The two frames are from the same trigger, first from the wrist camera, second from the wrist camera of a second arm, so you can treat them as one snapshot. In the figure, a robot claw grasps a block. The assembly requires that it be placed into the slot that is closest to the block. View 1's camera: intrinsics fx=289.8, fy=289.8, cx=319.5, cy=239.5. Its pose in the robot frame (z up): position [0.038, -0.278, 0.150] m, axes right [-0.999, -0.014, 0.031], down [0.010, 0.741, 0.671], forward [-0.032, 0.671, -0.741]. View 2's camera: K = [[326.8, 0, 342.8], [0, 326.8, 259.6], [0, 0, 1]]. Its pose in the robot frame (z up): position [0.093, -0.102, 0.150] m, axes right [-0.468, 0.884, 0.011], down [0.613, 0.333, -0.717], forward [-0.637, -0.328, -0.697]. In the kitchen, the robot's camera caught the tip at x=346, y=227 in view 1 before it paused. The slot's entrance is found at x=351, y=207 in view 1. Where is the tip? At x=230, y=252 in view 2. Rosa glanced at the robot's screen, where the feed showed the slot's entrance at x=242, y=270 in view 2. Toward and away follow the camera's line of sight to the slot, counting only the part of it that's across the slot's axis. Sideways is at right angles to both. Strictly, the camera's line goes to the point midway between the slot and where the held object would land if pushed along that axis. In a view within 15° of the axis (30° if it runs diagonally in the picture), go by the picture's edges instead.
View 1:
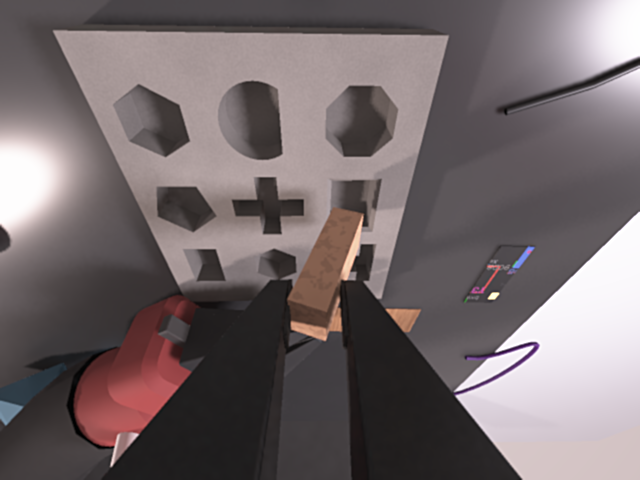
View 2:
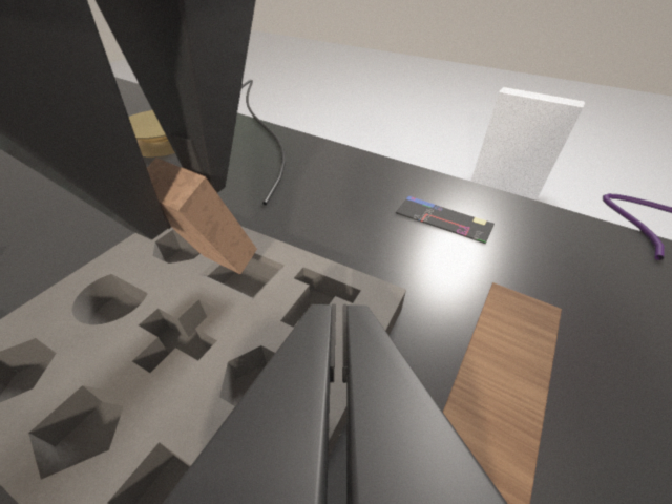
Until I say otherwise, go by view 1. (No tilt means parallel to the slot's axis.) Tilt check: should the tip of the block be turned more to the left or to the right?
left
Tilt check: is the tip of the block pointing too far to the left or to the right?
right
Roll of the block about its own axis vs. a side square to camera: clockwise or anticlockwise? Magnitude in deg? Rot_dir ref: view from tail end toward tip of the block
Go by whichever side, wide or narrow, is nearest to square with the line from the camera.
Anticlockwise, 12 deg
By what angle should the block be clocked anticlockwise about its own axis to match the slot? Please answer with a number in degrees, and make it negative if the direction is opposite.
0
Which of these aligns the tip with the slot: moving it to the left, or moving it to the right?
Right
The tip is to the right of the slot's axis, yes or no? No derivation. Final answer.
No
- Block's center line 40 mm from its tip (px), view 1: x=316, y=300
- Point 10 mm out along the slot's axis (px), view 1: x=354, y=220
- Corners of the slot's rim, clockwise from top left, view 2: x=205, y=273, x=234, y=248, x=279, y=266, x=251, y=295
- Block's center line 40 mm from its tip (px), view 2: x=181, y=199
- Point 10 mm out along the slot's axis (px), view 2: x=238, y=254
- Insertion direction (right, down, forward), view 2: [-0.01, 0.72, 0.70]
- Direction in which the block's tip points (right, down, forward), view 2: [0.09, 0.42, 0.90]
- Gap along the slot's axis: 14.9 mm
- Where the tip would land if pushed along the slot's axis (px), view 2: x=237, y=275
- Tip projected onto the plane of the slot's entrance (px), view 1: x=343, y=208
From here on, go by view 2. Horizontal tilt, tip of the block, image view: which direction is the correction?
Left
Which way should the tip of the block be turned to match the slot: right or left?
Left
